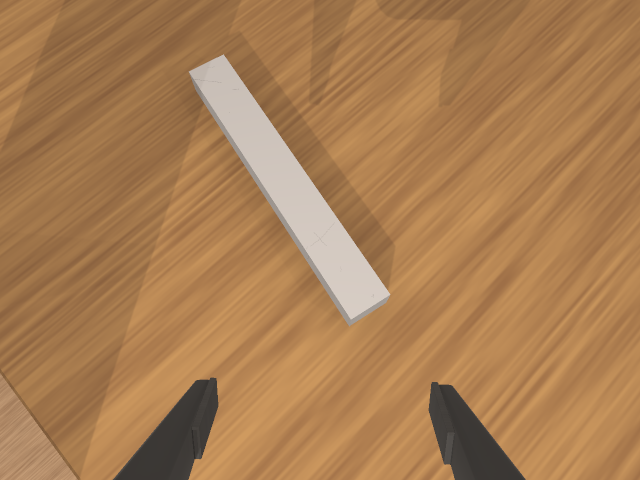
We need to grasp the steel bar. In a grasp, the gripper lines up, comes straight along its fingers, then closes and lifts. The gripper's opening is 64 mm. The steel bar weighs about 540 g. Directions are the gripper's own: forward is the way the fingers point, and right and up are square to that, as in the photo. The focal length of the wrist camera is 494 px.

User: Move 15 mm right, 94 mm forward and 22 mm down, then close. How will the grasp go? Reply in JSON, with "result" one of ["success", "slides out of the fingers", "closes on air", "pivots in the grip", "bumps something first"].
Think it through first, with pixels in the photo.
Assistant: Open fingertips: [290, 310] and [419, 312]
Their height above the table: 9 mm
Way in: clear.
The fingers overlap it by 9 mm from their tips.
They meet a corner or a slope.
That's too steep for friction to hold.
Answer: {"result": "slides out of the fingers"}

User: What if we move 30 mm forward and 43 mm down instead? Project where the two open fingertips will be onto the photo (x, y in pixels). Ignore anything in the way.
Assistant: [240, 435] and [405, 439]

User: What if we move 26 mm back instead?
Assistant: [195, 457] and [449, 462]
